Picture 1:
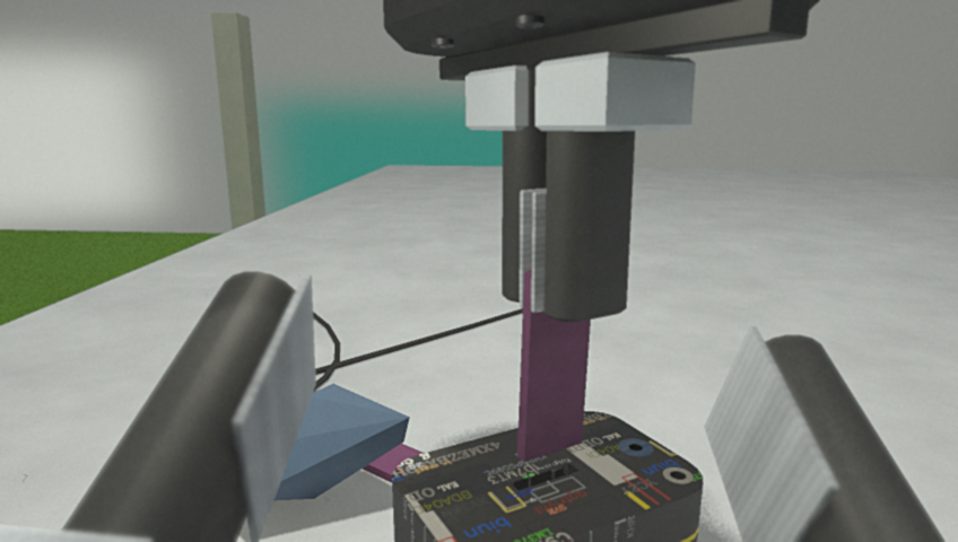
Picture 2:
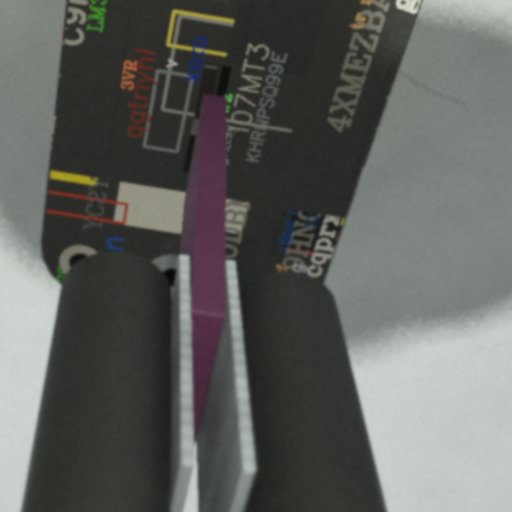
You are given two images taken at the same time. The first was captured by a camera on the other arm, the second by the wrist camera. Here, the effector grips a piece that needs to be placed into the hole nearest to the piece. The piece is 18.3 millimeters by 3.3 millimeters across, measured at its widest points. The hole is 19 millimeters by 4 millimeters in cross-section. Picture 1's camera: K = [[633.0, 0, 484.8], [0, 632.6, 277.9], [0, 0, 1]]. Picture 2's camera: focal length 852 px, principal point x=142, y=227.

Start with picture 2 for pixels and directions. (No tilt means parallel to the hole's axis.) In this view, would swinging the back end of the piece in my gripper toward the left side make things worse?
Yes
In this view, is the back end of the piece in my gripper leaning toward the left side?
Yes
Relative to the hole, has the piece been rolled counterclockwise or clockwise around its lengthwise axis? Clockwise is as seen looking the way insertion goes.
counterclockwise
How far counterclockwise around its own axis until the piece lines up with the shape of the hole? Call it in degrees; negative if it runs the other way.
-2
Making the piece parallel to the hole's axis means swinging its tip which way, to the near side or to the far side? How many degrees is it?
0°
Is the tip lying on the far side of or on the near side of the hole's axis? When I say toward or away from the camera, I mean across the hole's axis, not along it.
far side
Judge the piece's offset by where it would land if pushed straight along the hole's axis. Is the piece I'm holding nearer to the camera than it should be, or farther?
It's farther than it should be.
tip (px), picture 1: x=550, y=450
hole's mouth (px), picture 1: x=545, y=476
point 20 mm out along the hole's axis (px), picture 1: x=547, y=406
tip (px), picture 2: x=204, y=151
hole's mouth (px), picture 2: x=206, y=121
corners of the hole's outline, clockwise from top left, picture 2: x=205, y=62, x=232, y=66, x=207, y=175, x=182, y=171
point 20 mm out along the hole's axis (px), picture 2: x=206, y=189
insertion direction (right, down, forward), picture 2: [0.06, -0.56, 0.83]
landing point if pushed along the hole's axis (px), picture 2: x=204, y=128
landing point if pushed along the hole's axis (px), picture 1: x=549, y=475
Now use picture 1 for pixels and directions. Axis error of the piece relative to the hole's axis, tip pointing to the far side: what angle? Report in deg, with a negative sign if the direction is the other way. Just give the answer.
1
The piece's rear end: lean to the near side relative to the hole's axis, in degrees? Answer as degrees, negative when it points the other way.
1
